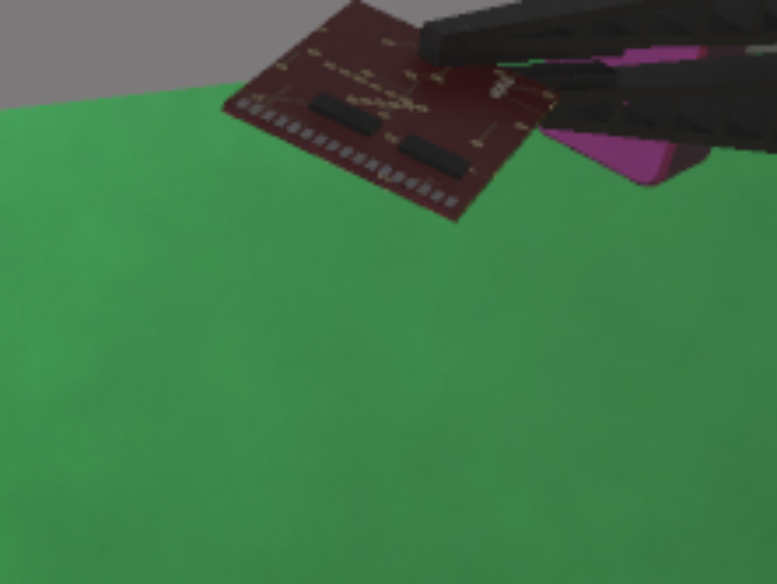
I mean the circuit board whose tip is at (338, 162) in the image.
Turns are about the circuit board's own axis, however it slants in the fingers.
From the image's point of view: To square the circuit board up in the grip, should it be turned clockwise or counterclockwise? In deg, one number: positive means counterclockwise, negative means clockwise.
6.2

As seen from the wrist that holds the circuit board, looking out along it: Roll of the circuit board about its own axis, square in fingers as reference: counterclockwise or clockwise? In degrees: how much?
Counterclockwise, 6.2 degrees

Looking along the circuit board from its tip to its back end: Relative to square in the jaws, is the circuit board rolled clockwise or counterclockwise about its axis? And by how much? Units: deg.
Clockwise, 6.2 degrees

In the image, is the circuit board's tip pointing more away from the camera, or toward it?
Toward
